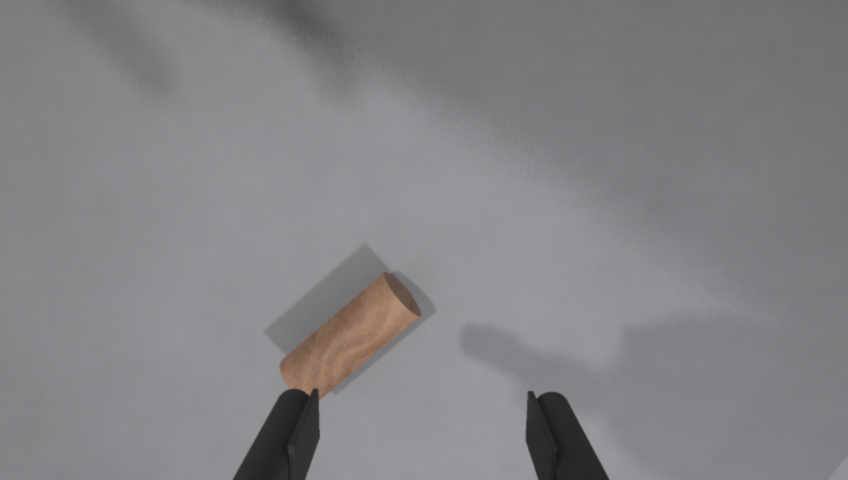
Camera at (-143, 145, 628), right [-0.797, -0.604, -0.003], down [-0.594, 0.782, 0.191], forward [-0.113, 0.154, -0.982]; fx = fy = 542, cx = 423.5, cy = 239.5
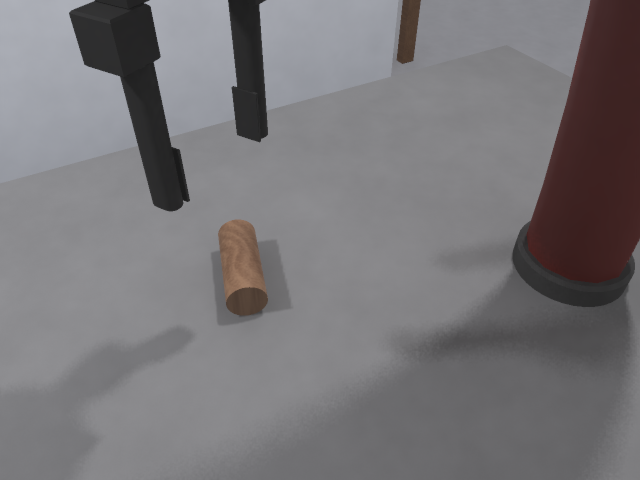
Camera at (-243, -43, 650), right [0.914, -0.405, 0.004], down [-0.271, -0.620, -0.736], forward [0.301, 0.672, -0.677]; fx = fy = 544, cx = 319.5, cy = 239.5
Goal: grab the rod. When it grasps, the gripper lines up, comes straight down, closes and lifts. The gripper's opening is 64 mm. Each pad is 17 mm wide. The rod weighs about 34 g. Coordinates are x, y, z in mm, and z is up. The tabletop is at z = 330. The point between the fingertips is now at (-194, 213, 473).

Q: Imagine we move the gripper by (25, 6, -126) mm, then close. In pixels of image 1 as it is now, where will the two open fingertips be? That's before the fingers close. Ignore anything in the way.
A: (319, 275) and (439, 276)

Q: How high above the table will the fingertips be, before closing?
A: 18 mm

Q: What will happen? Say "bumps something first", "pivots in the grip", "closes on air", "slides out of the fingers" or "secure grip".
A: slides out of the fingers

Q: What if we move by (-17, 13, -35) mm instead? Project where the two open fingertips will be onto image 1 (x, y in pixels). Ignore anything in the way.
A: (354, 416) and (522, 418)

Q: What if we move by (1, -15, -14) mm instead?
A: (351, 356) and (544, 358)
